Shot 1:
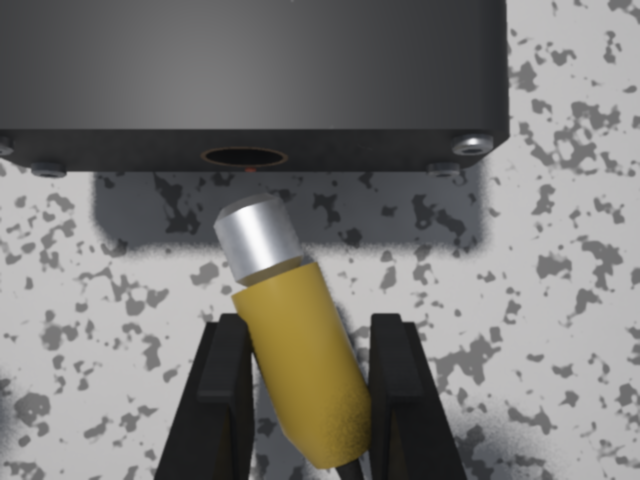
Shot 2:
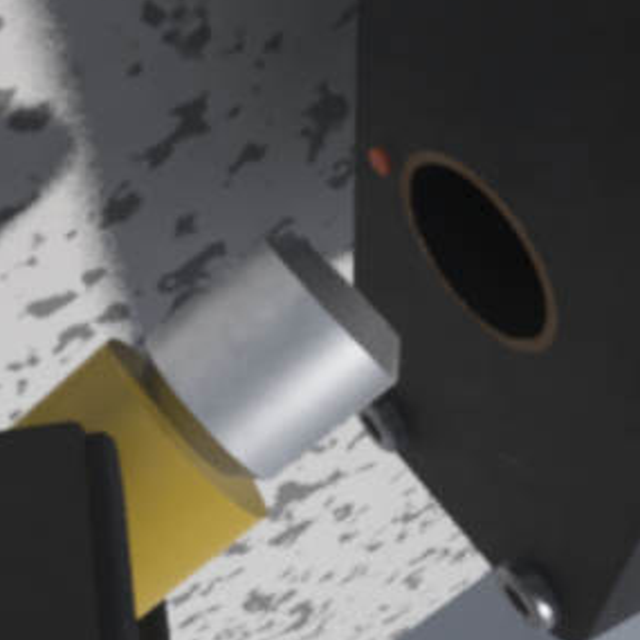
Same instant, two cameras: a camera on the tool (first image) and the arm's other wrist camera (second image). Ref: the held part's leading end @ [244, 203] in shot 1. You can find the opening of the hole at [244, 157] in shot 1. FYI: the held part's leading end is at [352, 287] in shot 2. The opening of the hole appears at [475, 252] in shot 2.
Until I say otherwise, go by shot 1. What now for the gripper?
Tilt the held part's back end 21.6° left and 3.1° to the far side, pivoting on its tip. Shift the held part 2 mm to the near side. Then guide it straight in.
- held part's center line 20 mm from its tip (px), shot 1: [287, 311]
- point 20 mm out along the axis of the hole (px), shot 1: [243, 275]
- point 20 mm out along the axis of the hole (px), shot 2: [204, 410]
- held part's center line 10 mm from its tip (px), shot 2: [232, 387]
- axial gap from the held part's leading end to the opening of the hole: 8 mm
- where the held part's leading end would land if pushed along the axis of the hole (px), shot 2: [453, 228]
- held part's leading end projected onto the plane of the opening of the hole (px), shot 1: [244, 160]
